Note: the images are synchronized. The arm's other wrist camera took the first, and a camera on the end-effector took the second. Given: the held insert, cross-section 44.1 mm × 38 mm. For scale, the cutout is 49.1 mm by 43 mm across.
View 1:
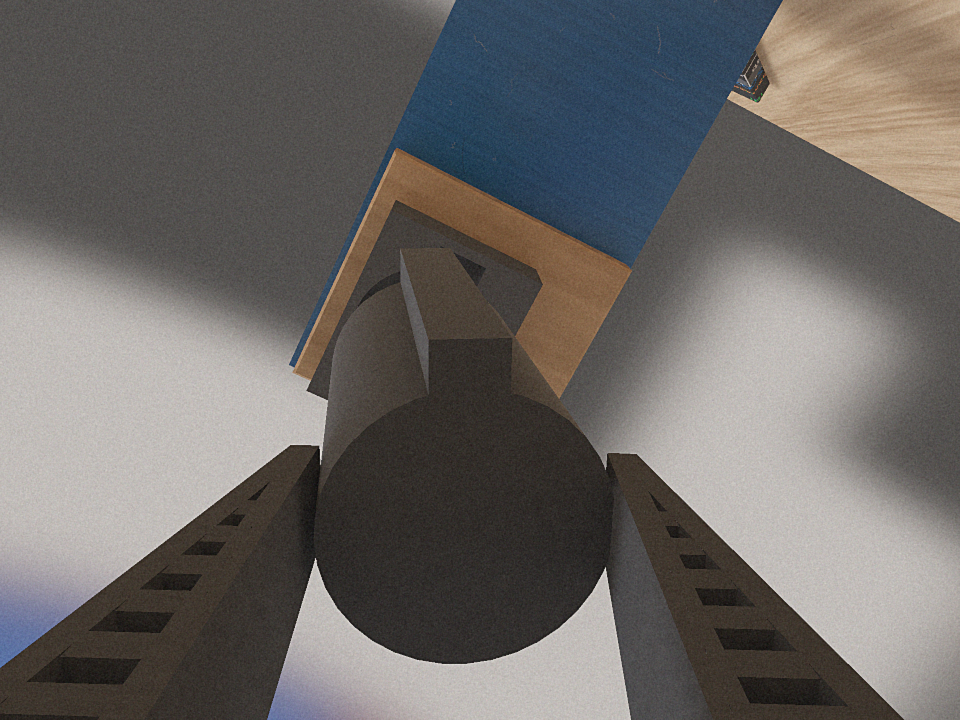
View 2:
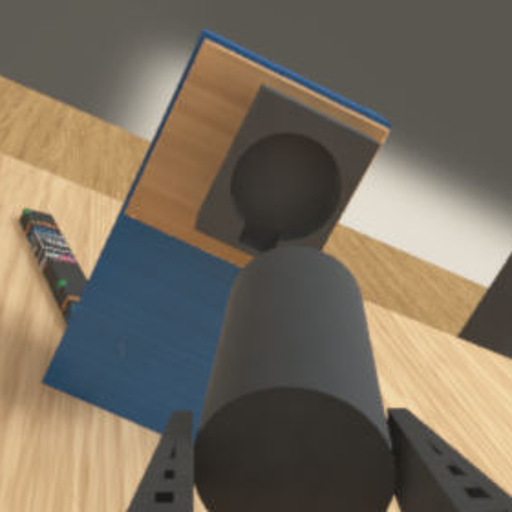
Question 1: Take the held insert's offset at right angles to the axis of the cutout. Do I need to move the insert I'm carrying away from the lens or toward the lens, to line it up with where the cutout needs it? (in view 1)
I need to move it away from the lens.
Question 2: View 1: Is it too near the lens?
Yes
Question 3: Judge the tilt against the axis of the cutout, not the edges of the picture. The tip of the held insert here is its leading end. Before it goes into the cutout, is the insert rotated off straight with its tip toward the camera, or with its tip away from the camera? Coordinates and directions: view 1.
It's rotated with its tip away from the camera.
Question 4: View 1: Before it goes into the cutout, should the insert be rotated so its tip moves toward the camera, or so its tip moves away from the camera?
It should be rotated so its tip moves toward the camera.
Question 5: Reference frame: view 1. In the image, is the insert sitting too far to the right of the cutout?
Yes
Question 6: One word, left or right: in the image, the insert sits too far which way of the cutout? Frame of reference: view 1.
right
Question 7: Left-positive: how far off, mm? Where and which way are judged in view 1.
-1.5 mm
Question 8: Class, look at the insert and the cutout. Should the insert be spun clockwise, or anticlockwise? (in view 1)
clockwise
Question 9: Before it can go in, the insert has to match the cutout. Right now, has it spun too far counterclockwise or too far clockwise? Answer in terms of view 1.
counterclockwise
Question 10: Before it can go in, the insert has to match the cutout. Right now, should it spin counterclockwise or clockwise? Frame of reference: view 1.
clockwise
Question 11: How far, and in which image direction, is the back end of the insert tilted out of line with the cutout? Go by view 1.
6° to the right
